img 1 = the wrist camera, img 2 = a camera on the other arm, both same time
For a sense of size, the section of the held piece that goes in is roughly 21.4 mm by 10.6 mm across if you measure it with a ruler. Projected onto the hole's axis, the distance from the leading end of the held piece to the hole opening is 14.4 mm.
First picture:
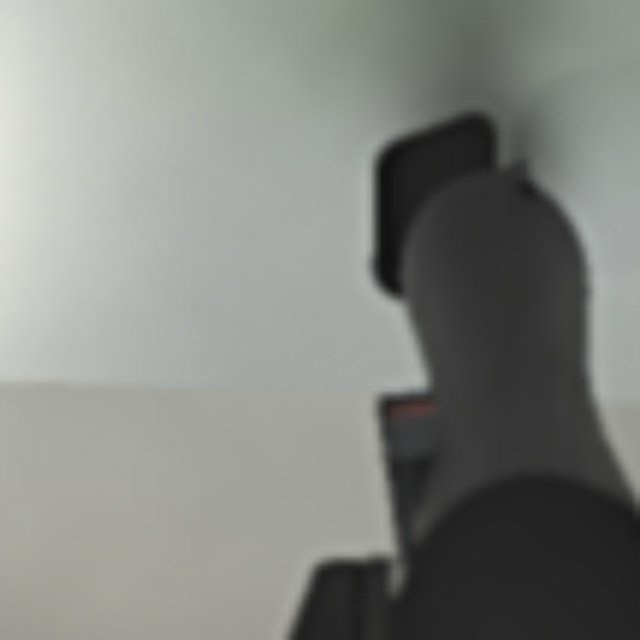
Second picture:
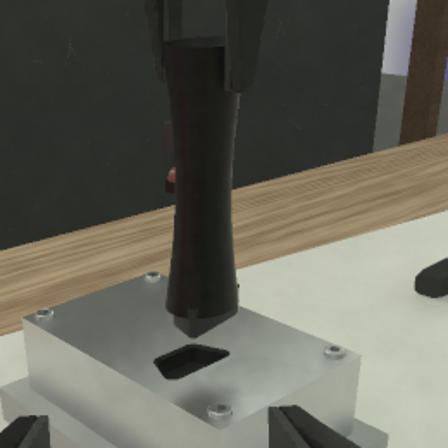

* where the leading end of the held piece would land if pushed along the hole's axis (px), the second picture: (201, 366)
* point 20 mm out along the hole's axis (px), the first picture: (434, 280)
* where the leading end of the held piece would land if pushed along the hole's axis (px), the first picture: (488, 222)
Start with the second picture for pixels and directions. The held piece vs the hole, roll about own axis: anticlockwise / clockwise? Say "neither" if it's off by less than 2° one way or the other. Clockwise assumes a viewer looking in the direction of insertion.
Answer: anticlockwise
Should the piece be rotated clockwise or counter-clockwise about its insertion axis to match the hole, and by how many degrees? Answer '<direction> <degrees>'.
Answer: clockwise 9
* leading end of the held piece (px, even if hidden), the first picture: (493, 264)
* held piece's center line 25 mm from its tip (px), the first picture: (506, 357)
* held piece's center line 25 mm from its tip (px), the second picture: (202, 235)
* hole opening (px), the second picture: (187, 359)
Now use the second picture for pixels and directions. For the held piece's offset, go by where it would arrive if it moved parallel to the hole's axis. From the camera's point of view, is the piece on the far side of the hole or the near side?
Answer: The near side
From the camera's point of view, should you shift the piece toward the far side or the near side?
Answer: The far side
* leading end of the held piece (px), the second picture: (201, 321)
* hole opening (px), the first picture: (434, 220)
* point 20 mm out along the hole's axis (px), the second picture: (187, 296)
